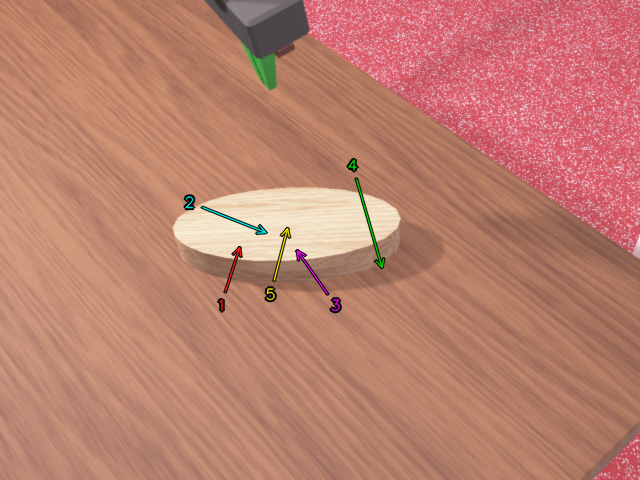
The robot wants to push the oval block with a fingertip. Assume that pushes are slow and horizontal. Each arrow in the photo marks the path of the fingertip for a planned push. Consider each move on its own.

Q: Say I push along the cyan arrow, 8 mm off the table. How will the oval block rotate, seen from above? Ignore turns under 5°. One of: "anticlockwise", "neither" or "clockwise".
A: anticlockwise

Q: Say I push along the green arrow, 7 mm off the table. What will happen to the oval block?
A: It slides, and turns clockwise by about 30° (seen from above).
